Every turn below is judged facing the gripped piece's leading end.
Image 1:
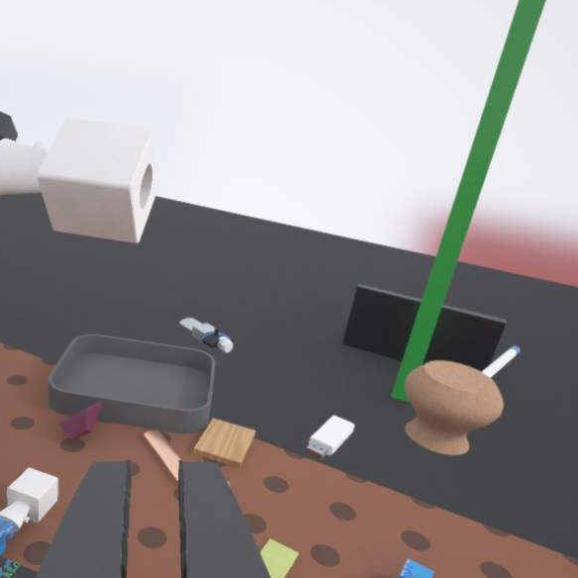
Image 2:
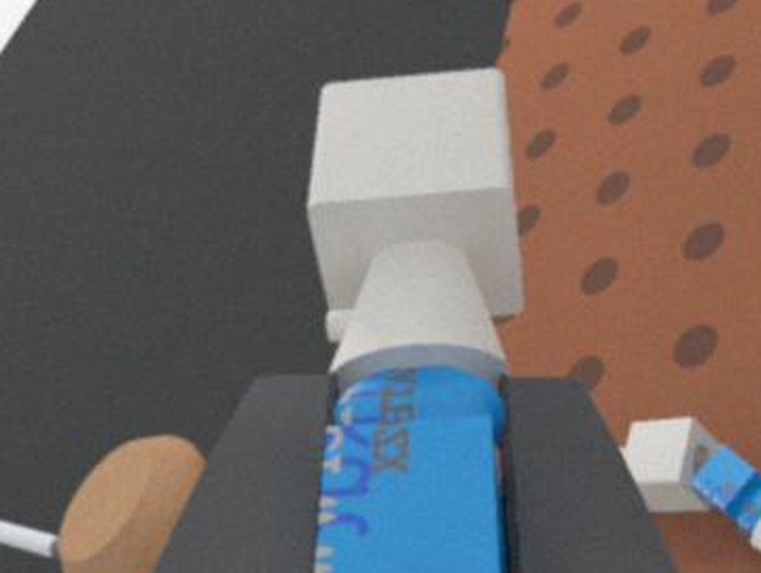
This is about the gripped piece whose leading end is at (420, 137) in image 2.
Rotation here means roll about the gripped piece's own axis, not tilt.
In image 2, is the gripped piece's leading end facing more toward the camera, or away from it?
Away
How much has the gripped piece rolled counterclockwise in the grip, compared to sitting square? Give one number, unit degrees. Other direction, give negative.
-7
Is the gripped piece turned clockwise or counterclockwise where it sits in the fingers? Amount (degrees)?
Clockwise, 7°
